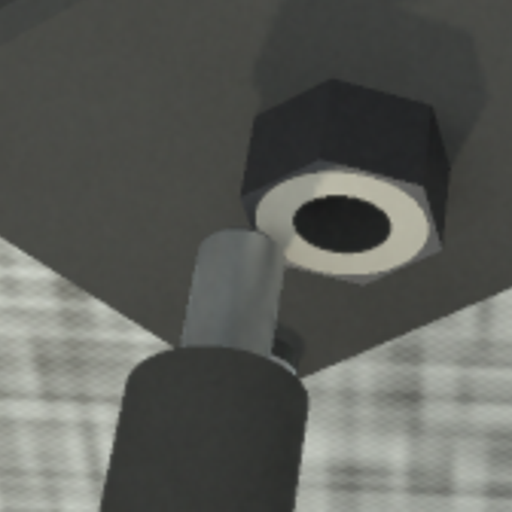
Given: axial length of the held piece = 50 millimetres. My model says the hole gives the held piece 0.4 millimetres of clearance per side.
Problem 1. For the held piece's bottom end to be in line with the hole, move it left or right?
Right
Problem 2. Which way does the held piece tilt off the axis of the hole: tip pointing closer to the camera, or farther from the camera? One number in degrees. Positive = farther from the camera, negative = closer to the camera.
0
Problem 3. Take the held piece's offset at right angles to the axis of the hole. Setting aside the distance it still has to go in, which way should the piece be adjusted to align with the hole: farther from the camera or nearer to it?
Nearer
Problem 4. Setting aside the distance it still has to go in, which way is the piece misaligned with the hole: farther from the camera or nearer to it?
Farther
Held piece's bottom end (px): [244, 244]
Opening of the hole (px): [342, 224]
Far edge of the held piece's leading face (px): [241, 261]
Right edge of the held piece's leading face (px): [274, 248]
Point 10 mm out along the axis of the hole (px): [323, 361]
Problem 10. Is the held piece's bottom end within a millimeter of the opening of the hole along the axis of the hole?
Yes
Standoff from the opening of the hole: 0.1 mm
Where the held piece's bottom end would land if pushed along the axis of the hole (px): [244, 242]
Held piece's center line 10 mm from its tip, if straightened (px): [220, 382]
